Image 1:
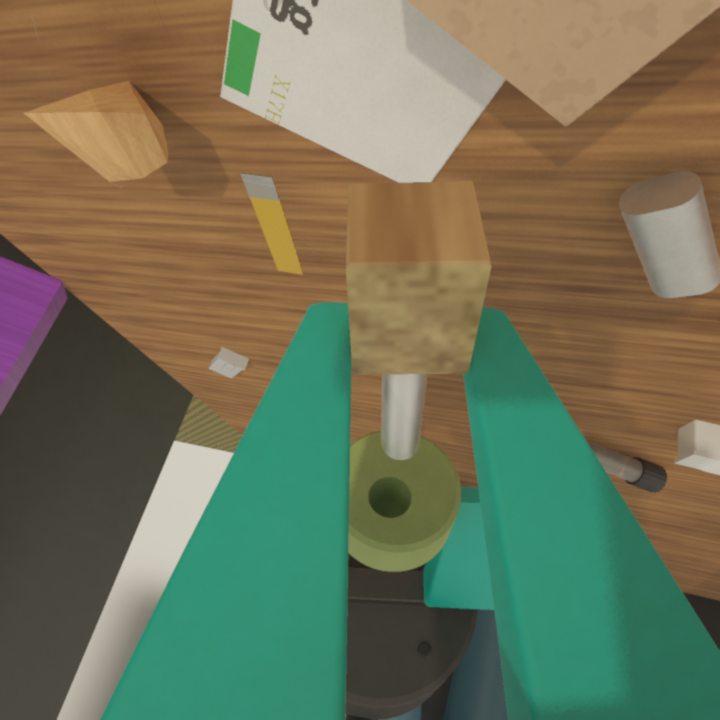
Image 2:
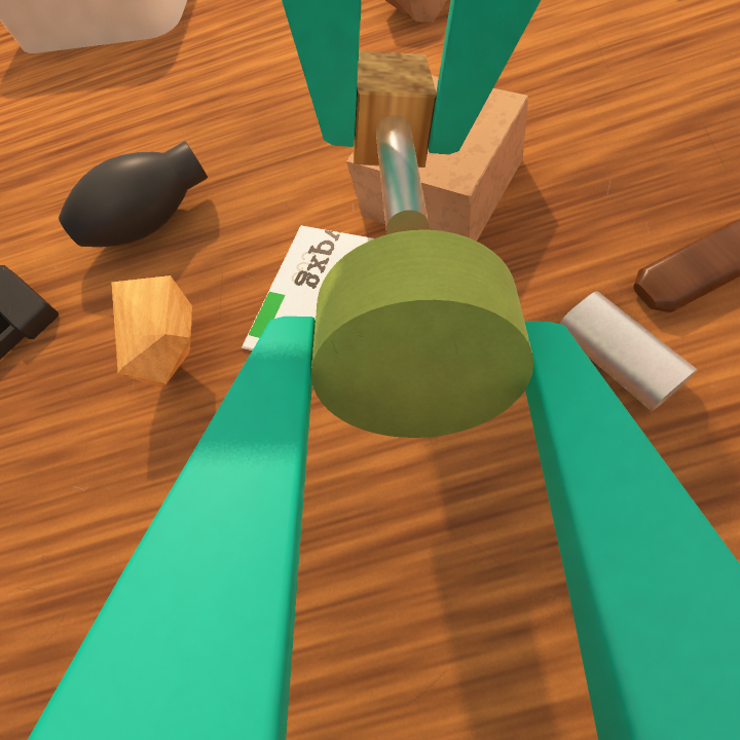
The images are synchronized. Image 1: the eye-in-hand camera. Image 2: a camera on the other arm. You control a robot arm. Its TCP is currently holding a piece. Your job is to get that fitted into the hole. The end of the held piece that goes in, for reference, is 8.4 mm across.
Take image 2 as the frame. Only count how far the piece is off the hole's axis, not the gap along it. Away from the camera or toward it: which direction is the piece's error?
Away from the camera.

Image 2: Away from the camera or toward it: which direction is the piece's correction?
Toward the camera.

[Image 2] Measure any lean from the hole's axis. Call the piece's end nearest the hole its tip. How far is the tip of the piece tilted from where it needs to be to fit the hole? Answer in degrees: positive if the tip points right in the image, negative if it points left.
+2°

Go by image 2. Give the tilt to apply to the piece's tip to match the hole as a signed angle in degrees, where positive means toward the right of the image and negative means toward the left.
-2°
